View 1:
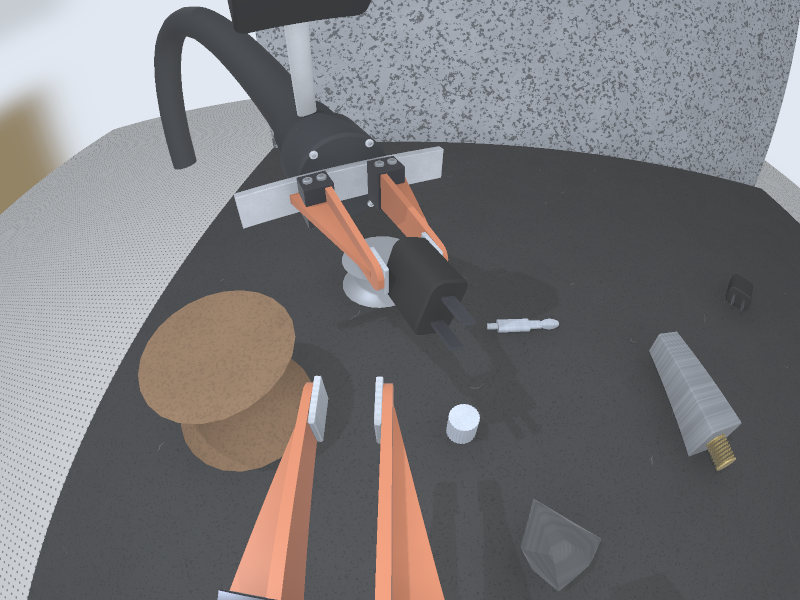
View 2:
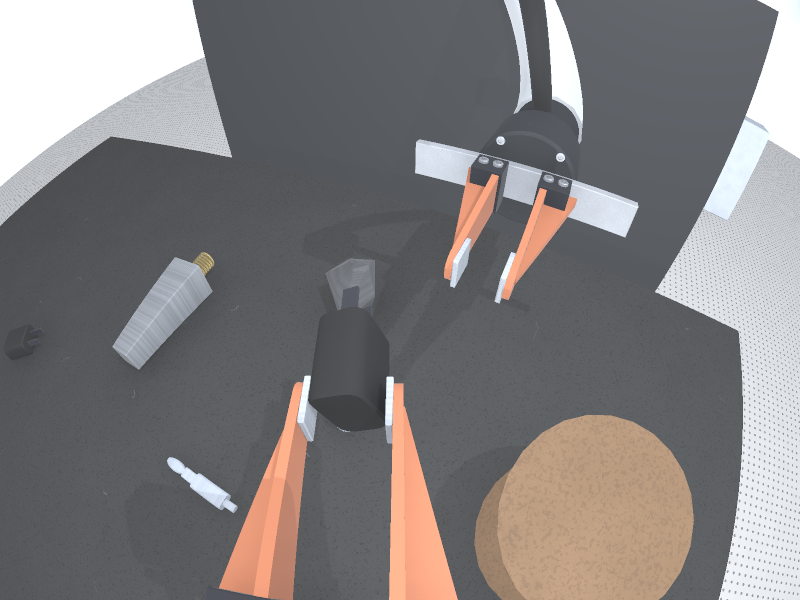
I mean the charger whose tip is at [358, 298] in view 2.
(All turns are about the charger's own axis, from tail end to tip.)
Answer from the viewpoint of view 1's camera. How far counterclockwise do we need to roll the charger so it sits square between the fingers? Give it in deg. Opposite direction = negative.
19.2
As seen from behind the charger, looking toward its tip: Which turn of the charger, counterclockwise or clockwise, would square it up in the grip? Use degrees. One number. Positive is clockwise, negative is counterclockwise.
19.2
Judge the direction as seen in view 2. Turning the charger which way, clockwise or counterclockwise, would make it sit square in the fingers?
clockwise
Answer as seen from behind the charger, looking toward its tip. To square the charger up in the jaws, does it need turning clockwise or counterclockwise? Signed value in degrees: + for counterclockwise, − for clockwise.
-19.2
